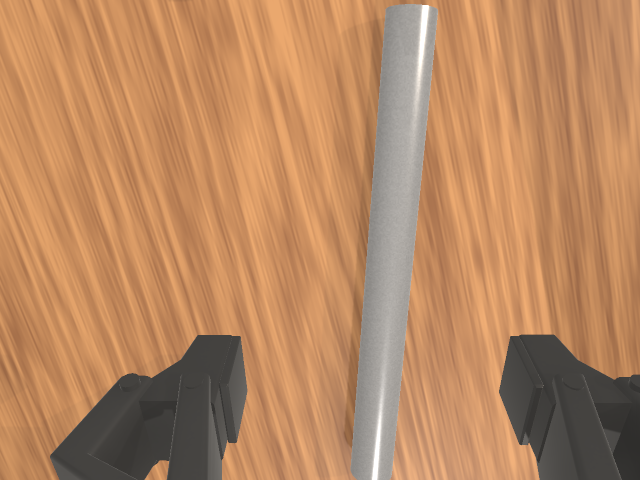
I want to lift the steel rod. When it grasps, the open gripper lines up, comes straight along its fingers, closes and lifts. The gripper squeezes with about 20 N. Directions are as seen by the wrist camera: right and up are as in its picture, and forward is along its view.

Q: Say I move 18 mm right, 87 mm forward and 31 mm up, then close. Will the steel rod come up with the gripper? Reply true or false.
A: true

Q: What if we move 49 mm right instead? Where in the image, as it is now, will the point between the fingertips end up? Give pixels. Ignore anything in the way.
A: (548, 363)

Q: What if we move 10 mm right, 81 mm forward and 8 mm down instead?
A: (375, 336)
